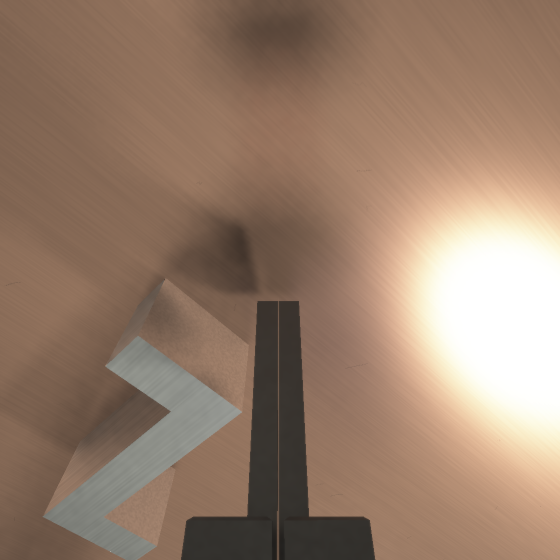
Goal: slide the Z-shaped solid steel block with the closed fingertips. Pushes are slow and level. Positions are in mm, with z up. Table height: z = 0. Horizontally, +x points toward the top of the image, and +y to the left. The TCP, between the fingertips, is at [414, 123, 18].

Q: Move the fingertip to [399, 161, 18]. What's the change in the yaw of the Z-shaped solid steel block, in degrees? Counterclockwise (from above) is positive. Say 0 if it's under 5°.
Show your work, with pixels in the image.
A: The push goes from [278, 323] to [159, 362].
In the image, it goes mostly left.
The center of mass is at [147, 429].
The push's line passes above the center of mass.
Pushing left, above the center of mass, turns it counterclockwise.
Answer: 12

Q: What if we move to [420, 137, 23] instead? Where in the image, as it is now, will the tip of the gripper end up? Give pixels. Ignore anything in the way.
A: [230, 314]

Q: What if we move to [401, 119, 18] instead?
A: [291, 355]
